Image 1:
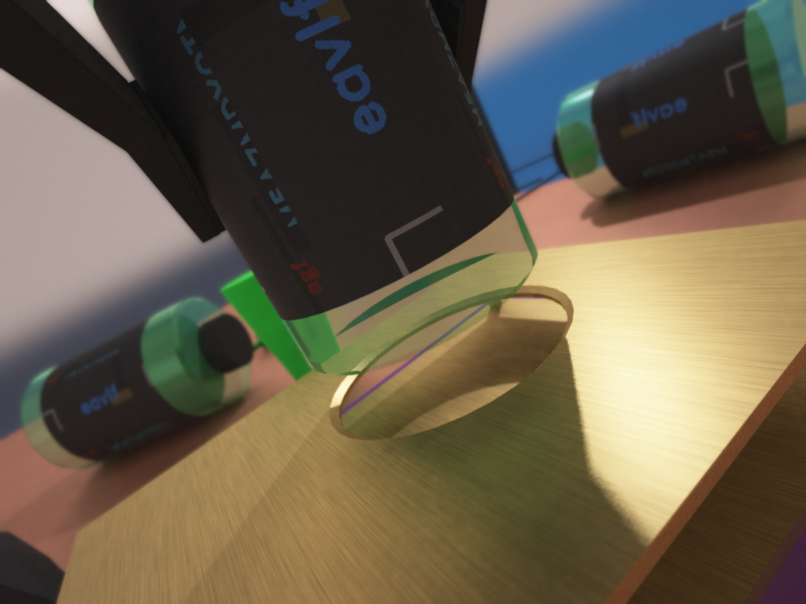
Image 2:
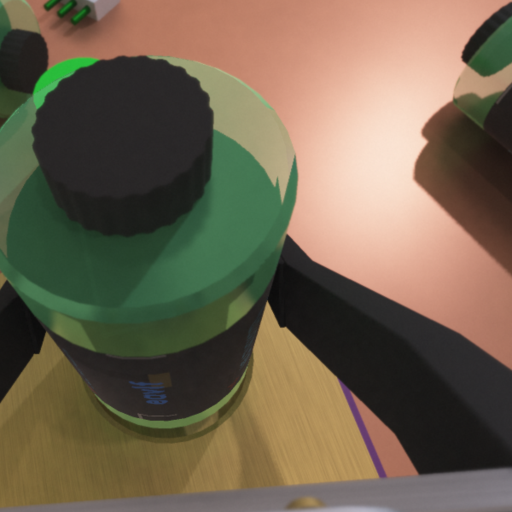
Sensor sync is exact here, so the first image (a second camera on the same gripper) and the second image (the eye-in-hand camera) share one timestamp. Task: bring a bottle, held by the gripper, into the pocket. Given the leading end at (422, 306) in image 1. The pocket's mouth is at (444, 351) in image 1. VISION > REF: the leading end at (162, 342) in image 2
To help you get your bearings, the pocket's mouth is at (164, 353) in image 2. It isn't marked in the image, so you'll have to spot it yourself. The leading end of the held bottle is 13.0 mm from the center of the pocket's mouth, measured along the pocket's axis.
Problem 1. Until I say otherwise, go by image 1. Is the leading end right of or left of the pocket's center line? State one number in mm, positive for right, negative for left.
0.2
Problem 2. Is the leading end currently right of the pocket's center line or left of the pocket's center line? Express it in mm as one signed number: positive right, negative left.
0.2
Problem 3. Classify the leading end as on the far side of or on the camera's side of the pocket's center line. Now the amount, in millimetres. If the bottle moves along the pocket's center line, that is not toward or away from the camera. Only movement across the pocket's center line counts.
far side, 0.1 mm
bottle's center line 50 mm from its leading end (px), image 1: (322, 114)
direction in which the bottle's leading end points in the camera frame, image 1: [0.45, 0.86, 0.25]
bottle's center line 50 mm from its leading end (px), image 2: (151, 284)
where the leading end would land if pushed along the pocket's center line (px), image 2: (165, 353)
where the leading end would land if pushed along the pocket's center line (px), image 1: (445, 350)
